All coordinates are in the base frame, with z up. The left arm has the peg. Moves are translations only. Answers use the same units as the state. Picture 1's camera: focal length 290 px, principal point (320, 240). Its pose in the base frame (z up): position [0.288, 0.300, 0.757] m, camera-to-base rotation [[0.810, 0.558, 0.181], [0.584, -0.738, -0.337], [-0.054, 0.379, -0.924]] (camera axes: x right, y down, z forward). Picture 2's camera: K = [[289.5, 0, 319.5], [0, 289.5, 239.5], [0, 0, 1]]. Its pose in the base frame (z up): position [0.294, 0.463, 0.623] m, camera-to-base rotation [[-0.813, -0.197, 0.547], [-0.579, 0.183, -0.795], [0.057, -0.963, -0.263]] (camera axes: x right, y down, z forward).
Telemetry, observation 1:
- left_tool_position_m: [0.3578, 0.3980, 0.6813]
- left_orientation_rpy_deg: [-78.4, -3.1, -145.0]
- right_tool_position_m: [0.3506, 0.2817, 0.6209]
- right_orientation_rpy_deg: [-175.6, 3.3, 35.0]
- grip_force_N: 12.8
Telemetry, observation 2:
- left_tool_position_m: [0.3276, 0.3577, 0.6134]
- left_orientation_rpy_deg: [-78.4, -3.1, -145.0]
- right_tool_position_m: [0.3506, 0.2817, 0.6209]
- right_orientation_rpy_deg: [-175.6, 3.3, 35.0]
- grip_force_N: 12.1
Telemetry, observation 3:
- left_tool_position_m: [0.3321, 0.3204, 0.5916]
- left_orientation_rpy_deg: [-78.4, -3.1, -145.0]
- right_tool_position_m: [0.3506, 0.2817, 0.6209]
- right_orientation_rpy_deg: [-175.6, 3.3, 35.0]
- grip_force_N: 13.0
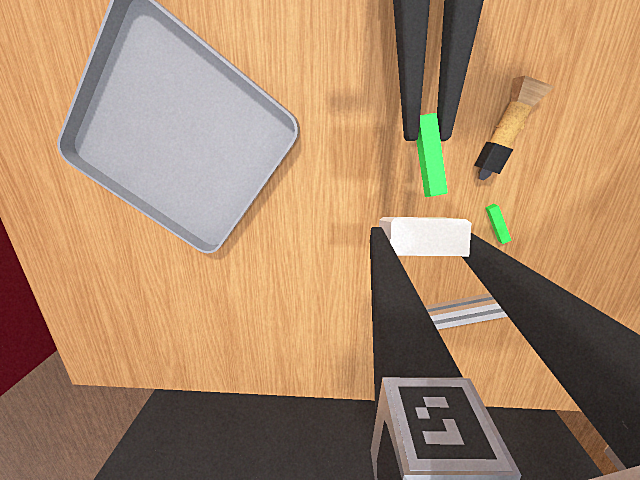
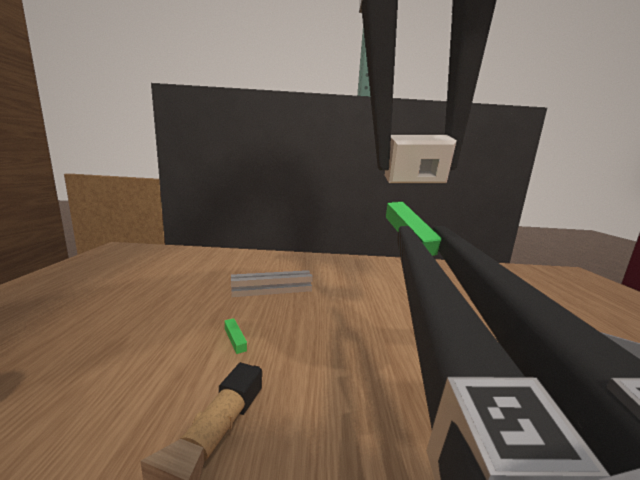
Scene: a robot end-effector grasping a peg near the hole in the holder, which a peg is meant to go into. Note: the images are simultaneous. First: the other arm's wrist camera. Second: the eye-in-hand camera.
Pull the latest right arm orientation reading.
[-175.6, 3.3, 35.0]

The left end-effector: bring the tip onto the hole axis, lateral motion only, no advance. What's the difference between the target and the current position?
[-0.0187, -0.0061, 0.0210]

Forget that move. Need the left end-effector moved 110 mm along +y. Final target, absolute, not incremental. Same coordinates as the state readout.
[0.3321, 0.4304, 0.5916]
